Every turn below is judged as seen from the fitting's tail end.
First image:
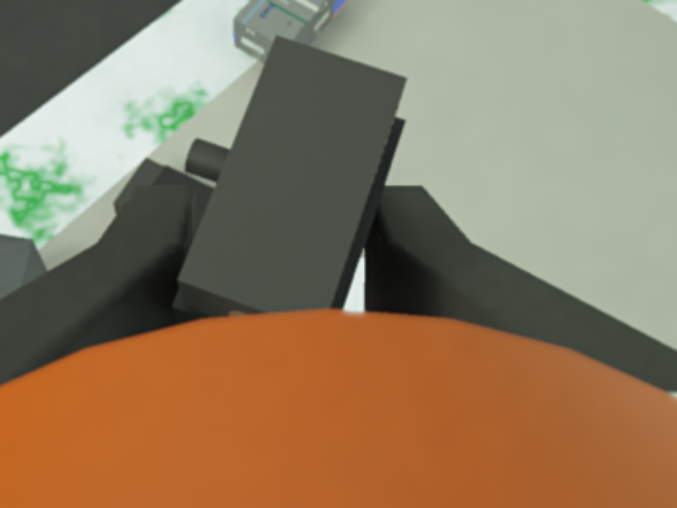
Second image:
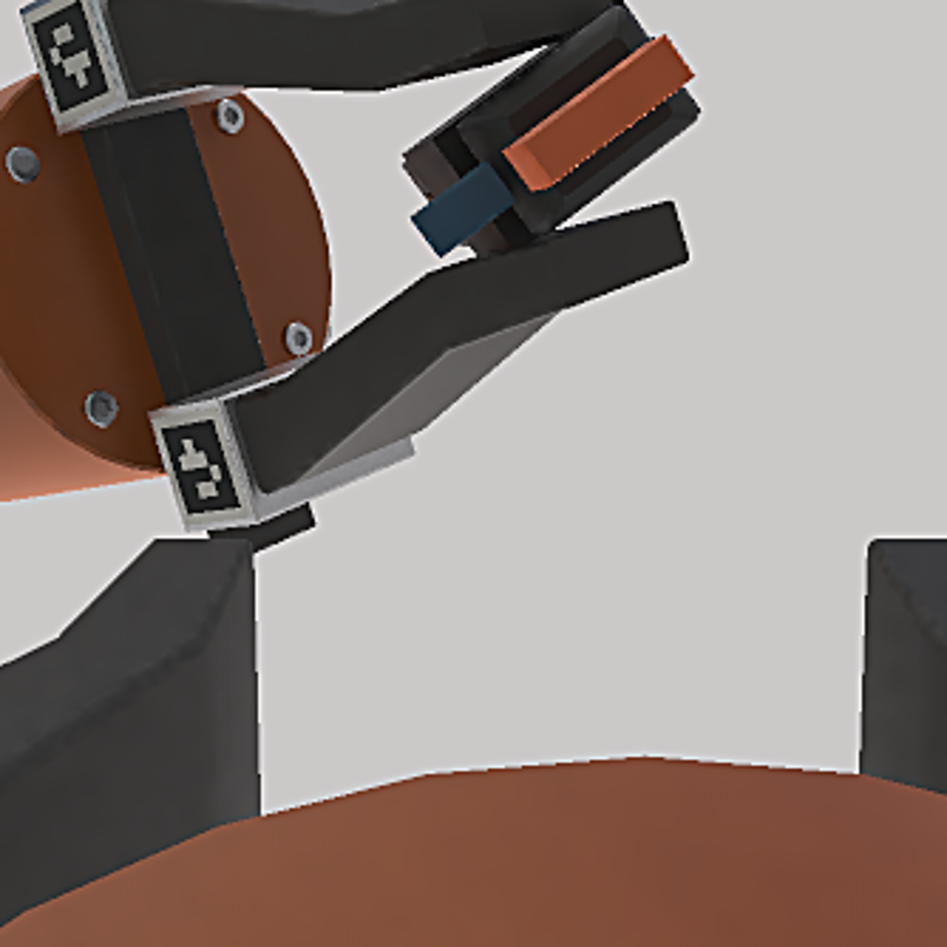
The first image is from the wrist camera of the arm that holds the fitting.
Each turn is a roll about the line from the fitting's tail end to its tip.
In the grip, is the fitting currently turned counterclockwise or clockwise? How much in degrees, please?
Clockwise, 20°

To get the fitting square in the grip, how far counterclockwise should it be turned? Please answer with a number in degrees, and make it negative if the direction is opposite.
+20
